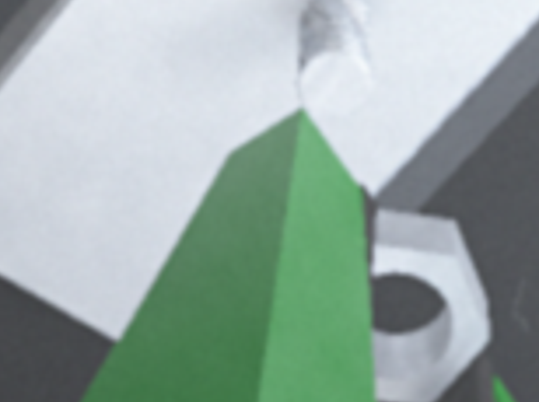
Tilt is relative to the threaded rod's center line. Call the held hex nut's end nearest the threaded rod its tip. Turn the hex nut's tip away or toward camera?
toward
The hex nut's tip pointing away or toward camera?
away
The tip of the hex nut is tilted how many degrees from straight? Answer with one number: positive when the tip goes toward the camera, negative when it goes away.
-10°
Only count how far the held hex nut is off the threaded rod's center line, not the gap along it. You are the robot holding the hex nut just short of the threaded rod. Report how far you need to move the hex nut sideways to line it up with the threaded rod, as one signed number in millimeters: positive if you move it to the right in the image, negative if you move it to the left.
-3.8 mm
